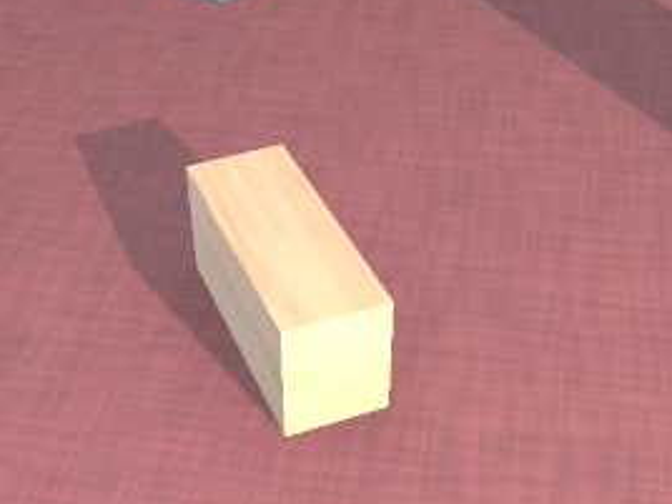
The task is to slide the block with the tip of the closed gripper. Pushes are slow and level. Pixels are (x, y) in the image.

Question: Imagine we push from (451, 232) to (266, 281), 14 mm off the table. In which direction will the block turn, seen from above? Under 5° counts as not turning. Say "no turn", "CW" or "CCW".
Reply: CCW
